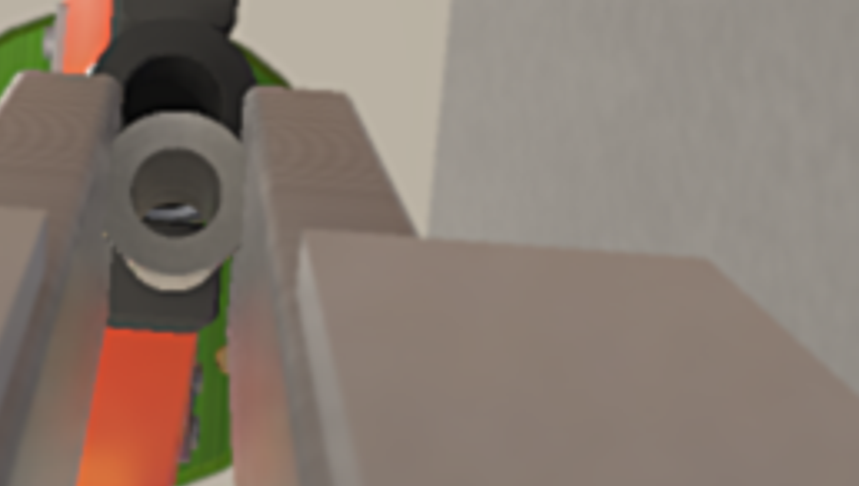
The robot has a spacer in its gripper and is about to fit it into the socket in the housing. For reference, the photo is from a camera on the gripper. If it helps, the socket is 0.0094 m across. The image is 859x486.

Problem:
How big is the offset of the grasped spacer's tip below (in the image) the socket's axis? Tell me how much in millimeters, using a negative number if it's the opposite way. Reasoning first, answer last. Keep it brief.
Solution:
Tip at x=172, y=240, socket at x=173, y=103
Gap along the axis ≈ 0.4 mm
Pushed straight in, it lands at x=172, y=240
Its miss has a component of 137.5 px toward the bottom of the picture
Scale that way ≈ 10.8 px/mm
Offset = 137.5 / 10.8 = 12.7 mm
So: +12.7
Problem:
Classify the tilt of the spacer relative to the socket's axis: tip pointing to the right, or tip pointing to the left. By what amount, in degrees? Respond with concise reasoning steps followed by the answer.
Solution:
Tip at x=172, y=240
20 mm back along its center line: x=175, y=207
If it were straight, that would be at x=193, y=212
The difference has a component of 18.6 px to the left
At about 12.61 px/mm, that's 18.6 / 12.61 = 1.5 mm
Its back end leans asin(1.5 / 20) = 4° that way, so its tip points to the right
So: 4 degrees right
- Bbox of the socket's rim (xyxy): [122, 54, 223, 153]
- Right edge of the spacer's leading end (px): x=222, y=240
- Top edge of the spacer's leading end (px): x=172, y=190
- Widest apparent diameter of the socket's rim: 101 px
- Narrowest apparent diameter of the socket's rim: 98 px
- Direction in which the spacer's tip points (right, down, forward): [0.03, 0.21, 0.98]
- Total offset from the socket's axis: 12.7 mm
